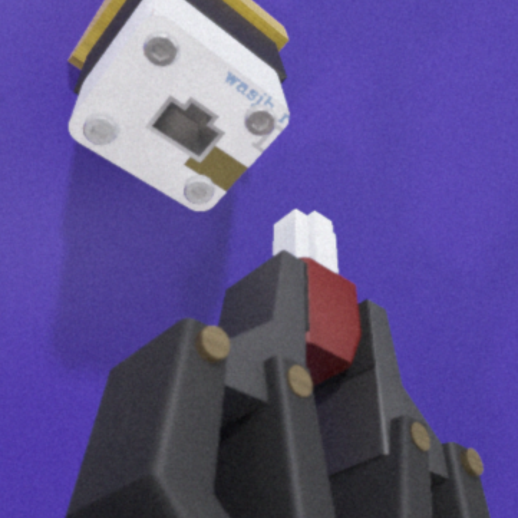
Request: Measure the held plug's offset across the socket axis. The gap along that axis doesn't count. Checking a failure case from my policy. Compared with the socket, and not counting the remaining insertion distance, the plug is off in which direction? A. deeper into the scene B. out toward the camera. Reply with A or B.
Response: A
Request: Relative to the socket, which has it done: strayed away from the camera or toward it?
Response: away
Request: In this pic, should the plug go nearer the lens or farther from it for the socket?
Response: Nearer
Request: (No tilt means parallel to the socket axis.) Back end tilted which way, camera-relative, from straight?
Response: Away from the camera.
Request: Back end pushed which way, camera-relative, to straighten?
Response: Toward the camera.
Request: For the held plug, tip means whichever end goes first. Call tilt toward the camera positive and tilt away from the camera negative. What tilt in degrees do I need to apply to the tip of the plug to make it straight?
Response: -11°
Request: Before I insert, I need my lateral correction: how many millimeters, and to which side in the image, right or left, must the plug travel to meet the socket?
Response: 21.5 mm, left
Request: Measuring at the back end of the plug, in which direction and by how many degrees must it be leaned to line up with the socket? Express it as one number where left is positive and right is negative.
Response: -8°
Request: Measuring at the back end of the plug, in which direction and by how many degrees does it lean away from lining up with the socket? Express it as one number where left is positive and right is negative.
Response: +8°
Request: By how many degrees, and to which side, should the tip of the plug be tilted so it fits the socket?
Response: 8° to the left
